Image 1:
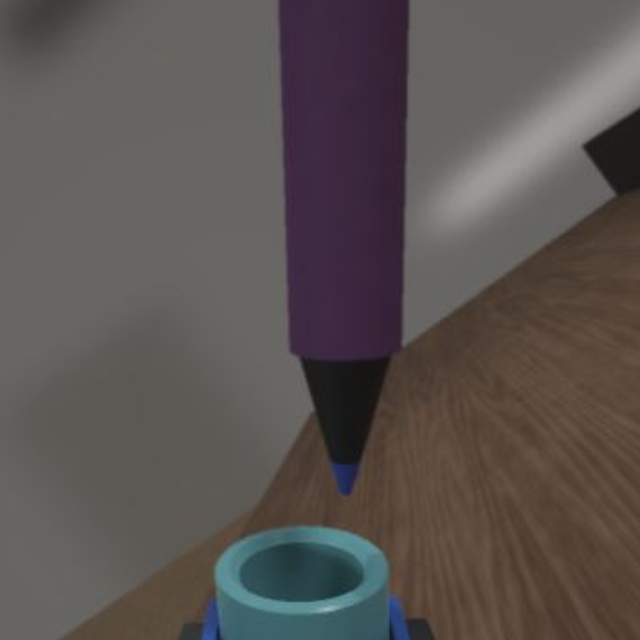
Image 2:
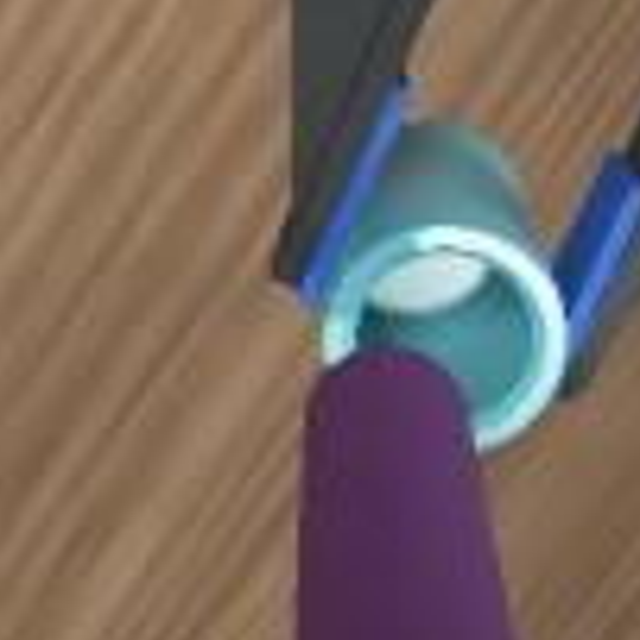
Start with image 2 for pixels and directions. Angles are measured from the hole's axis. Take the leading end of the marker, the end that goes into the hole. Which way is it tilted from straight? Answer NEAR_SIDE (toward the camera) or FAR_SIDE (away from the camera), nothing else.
FAR_SIDE
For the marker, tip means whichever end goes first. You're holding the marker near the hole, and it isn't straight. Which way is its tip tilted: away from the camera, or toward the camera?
away
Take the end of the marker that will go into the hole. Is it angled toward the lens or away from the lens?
Away from the lens
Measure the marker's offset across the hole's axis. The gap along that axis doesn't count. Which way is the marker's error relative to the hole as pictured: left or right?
Left
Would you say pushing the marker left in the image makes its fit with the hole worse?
Yes
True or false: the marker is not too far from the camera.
True
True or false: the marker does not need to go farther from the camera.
False
